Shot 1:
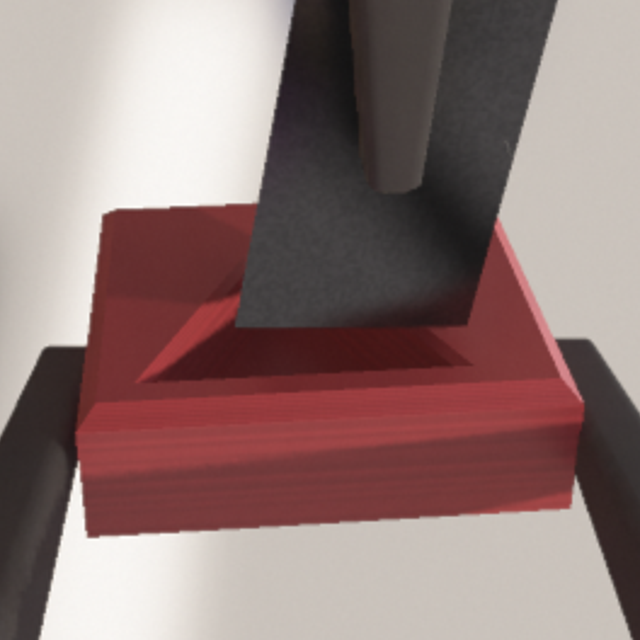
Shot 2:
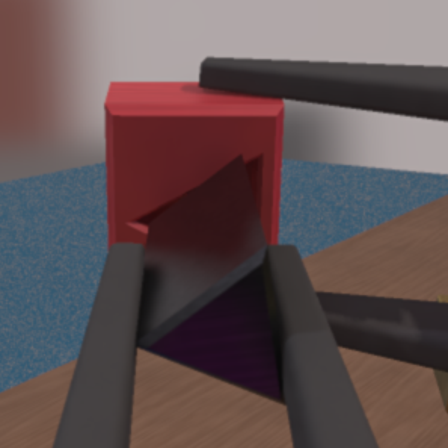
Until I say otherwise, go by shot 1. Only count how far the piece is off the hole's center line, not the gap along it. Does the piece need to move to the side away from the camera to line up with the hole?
No
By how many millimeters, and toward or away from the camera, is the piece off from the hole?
0.6 mm away from the camera.
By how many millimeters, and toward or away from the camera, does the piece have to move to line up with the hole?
0.6 mm toward the camera.
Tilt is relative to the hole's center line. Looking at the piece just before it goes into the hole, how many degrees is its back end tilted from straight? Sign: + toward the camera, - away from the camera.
-2°
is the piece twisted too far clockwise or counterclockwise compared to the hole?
counterclockwise
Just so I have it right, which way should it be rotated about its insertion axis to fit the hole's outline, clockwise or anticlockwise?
Clockwise
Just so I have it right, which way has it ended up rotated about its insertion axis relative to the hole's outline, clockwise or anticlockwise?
Anticlockwise
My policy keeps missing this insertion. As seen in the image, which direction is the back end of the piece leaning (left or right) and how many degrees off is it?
Right, 10 degrees
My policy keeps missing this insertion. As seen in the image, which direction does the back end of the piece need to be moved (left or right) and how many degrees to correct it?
Left, 10 degrees
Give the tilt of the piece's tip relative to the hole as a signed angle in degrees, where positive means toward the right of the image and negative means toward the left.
-10°
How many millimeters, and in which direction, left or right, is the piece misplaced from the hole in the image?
4.1 mm, right
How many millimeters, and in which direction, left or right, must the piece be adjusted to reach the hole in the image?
4.1 mm, left
